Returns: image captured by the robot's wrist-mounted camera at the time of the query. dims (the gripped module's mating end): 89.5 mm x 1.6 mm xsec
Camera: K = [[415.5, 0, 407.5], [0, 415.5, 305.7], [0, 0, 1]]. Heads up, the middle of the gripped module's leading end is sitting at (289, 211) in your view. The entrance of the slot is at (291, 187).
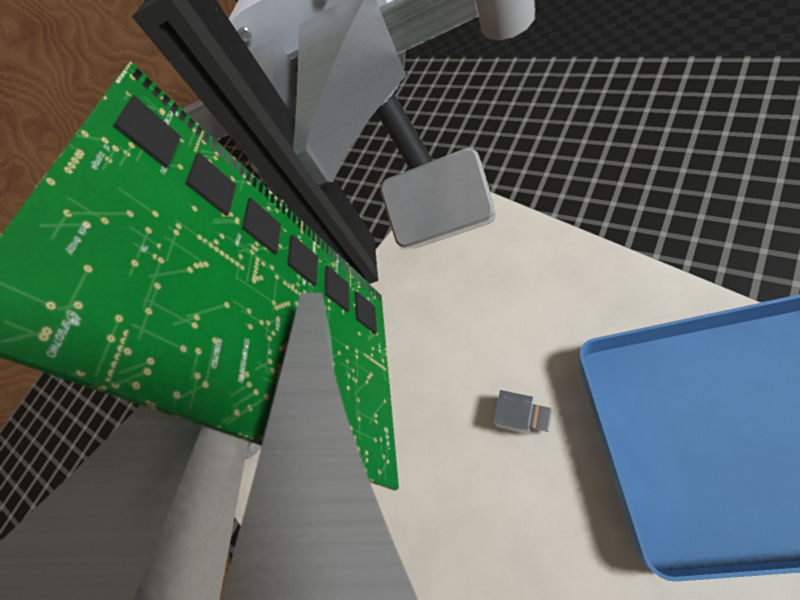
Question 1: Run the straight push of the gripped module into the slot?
No. Turn the gripped module 8° clockwise, as seen from its back end. Then slide it straight in.
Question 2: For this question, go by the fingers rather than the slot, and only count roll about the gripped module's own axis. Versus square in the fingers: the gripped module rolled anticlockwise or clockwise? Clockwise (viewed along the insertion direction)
anticlockwise
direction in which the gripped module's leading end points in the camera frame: [-0.11, -0.78, 0.62]
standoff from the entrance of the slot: 10.7 mm
